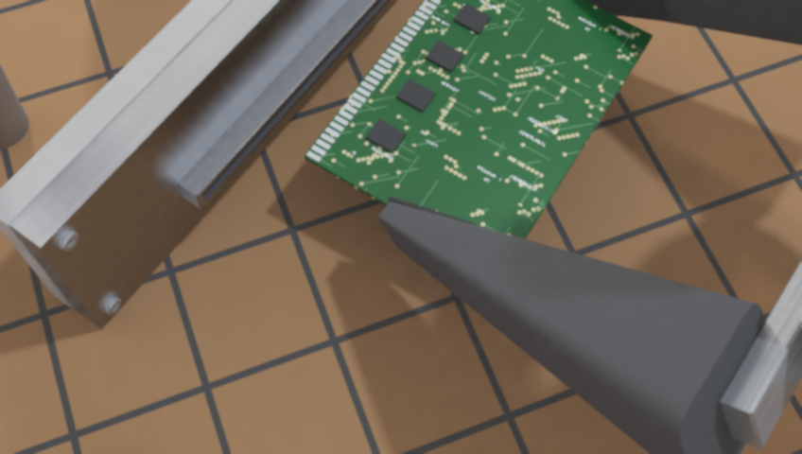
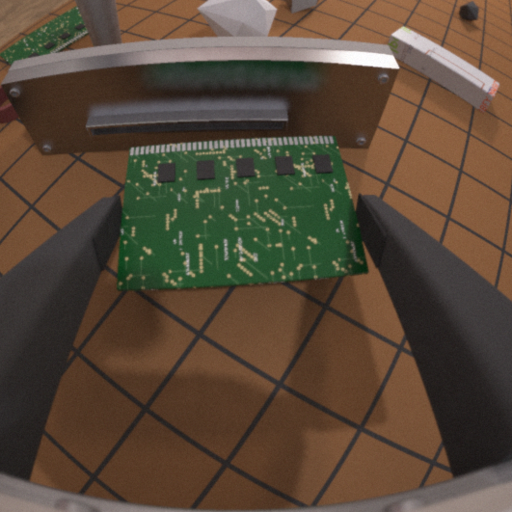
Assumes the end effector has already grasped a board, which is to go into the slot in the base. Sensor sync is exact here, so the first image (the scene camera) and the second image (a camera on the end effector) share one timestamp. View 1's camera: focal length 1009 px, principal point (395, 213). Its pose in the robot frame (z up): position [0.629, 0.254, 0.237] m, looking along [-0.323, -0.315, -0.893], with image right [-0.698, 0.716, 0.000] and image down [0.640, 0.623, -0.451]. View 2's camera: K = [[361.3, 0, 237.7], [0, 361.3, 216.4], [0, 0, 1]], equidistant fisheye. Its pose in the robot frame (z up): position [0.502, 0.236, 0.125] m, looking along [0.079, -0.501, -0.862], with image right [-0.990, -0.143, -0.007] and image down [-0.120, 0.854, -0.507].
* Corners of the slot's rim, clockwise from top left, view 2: (89, 129), (283, 122), (282, 129), (92, 135)

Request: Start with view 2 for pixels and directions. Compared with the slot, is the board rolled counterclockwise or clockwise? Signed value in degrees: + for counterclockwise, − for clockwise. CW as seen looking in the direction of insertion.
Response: 0

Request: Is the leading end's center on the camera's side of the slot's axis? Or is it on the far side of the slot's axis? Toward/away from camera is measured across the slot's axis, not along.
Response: Camera's side

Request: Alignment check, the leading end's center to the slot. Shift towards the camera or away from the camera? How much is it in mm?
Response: Away, 6.4 mm

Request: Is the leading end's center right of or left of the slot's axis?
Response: Right

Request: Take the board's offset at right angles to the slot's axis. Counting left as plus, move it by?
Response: 19.7 mm
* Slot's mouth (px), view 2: (183, 127)
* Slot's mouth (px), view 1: (307, 84)
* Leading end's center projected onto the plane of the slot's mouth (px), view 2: (233, 118)

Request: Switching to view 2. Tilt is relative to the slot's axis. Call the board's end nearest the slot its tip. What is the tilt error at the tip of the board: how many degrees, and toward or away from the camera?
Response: 2° toward the camera

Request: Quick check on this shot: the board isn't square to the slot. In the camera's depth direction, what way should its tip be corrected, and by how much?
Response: Away from the camera, 2°
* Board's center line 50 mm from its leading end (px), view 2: (242, 266)
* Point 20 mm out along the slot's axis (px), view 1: (369, 122)
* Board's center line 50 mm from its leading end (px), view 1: (561, 136)
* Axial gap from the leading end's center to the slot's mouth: 11.9 mm
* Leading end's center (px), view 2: (233, 140)

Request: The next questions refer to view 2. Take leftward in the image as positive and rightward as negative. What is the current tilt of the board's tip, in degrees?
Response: 4°

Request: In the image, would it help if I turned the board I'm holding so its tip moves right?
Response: Yes
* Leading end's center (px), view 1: (390, 44)
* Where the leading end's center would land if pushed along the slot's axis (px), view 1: (354, 22)

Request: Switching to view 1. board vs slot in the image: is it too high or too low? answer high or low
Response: high
